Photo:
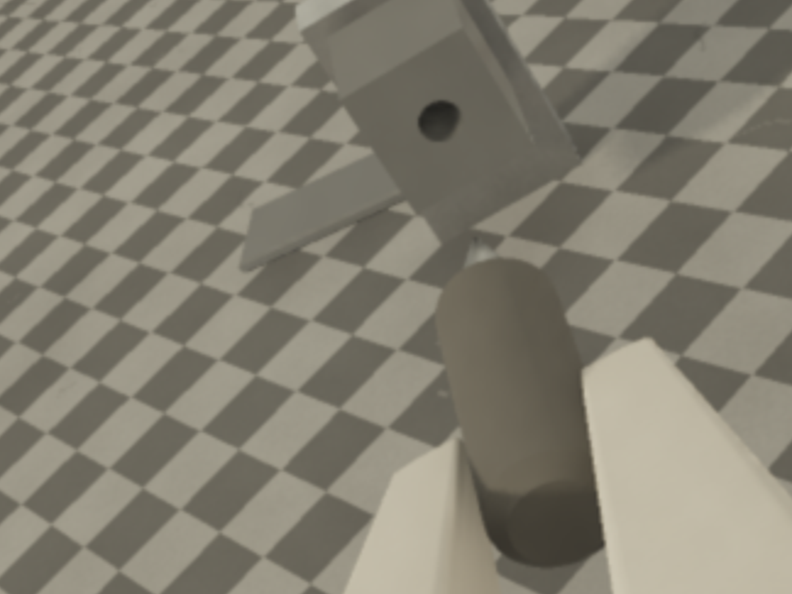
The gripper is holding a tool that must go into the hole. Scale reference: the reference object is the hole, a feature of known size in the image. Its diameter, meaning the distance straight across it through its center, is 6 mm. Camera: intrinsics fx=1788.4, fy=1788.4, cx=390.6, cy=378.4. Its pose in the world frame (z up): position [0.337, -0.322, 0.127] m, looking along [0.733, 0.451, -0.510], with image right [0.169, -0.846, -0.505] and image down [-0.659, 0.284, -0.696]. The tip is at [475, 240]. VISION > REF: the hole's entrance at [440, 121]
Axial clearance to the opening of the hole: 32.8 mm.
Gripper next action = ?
It's lined up and straight, so slide it straight in.

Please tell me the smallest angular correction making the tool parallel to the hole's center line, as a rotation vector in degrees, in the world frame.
[0, 0, 0]

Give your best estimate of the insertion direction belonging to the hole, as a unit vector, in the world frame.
[0.95, 0.31, 0.00]

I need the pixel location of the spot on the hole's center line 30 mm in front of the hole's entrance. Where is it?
[472, 228]

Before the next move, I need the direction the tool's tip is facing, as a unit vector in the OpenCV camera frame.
[-0.10, -0.54, 0.84]

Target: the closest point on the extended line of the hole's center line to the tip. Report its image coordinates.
[475, 240]

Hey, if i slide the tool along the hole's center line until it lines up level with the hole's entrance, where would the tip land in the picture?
[440, 121]
